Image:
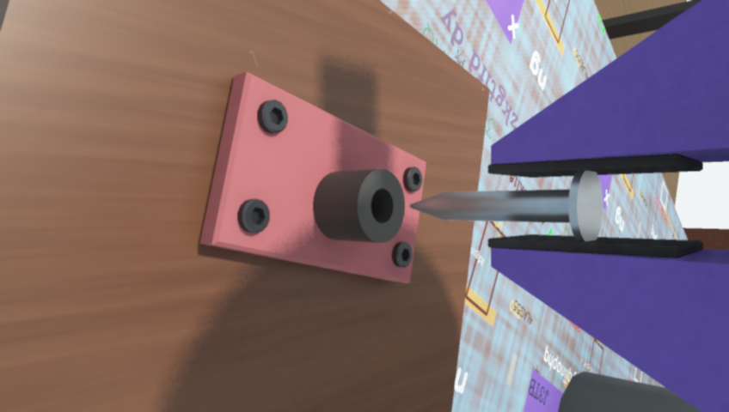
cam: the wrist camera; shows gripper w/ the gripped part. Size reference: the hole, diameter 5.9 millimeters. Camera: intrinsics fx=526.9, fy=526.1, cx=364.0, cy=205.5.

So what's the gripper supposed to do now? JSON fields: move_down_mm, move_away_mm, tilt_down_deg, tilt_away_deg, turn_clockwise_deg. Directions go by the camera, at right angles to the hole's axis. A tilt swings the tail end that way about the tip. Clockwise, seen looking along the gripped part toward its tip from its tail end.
{"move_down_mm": 0.0, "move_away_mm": 0.1, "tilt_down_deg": 0, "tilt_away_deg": 0, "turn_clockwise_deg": 0}
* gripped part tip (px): (410, 206)
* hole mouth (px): (382, 205)
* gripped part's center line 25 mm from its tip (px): (566, 206)
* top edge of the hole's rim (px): (382, 188)
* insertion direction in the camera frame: [-0.75, 0.00, 0.67]
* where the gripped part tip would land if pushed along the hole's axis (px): (382, 205)
